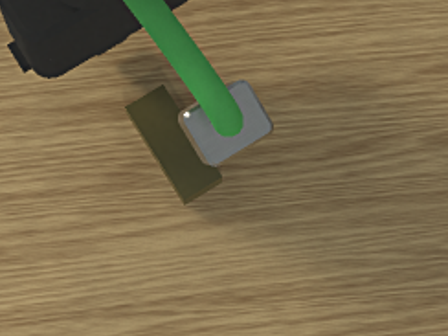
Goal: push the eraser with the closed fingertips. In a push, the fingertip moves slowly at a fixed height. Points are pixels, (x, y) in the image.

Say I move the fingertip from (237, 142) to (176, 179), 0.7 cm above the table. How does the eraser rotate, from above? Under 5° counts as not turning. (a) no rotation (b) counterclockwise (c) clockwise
c
